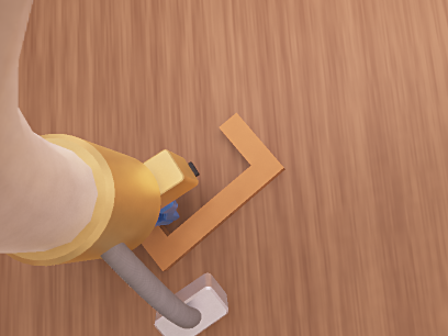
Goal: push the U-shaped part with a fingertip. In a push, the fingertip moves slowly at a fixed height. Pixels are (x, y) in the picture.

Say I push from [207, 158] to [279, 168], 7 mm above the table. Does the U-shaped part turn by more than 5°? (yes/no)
yes
